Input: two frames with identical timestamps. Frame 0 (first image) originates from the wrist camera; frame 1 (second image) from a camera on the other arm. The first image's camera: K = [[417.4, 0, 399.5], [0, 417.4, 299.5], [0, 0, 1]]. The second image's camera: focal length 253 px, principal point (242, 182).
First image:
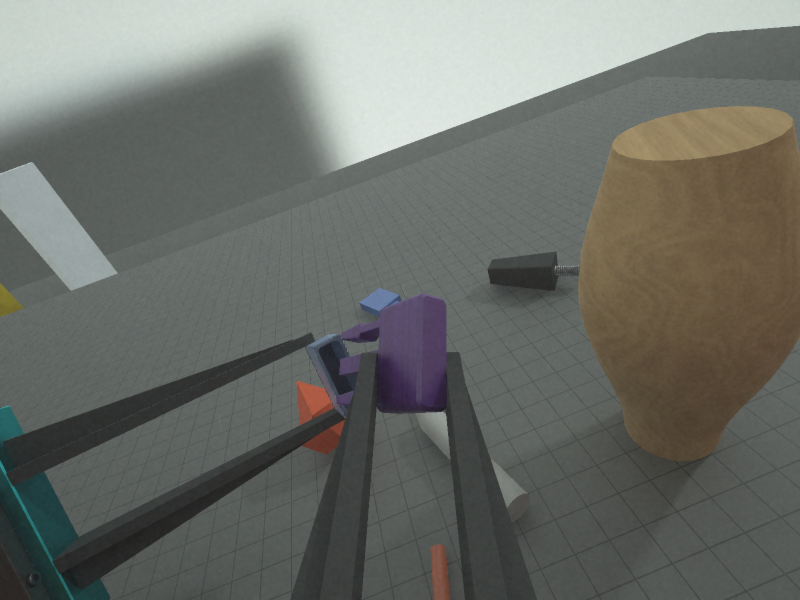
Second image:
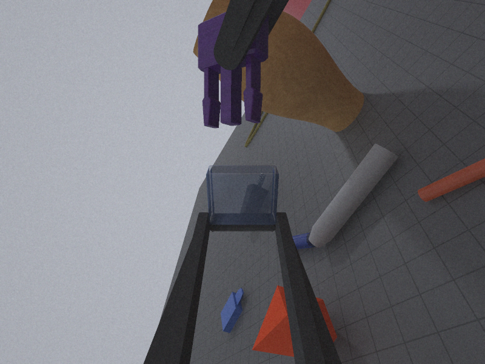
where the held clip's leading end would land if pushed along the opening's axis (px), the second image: (231, 169)
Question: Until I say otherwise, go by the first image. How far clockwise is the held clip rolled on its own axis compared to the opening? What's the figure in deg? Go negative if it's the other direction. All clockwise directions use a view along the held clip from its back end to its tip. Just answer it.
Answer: 34
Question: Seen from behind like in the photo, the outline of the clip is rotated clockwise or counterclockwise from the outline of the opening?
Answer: clockwise
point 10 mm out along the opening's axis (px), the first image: (348, 378)
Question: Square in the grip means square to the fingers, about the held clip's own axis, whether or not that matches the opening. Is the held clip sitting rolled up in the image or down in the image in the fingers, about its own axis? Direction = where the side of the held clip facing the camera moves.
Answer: up
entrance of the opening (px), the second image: (242, 169)
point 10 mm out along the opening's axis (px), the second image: (242, 147)
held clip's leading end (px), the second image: (231, 124)
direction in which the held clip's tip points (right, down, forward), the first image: [-0.61, 0.23, 0.76]
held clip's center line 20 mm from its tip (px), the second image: (231, 74)
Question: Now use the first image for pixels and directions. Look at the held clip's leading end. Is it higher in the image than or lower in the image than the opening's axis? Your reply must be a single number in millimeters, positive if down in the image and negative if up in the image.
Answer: -4.2
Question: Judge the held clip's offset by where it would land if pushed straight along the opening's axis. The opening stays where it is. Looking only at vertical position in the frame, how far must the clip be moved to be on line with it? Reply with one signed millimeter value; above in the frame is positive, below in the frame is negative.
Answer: -4.2 mm
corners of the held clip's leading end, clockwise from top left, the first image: (341, 332), (360, 335), (355, 405), (336, 403)
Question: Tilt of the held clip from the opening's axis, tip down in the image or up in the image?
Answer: down
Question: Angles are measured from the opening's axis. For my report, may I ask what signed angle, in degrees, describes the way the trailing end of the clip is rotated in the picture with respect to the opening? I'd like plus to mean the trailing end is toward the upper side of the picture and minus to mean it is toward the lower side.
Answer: +9°
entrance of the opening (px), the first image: (343, 376)
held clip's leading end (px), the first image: (348, 368)
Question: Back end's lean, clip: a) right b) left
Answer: a
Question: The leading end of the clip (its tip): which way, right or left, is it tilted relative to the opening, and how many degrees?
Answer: Left, 20°
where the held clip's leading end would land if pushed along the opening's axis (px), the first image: (338, 365)
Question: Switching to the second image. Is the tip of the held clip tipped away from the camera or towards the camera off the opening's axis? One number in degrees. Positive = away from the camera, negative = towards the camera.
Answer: -22
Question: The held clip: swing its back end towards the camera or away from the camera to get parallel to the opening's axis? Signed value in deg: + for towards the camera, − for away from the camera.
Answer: 22
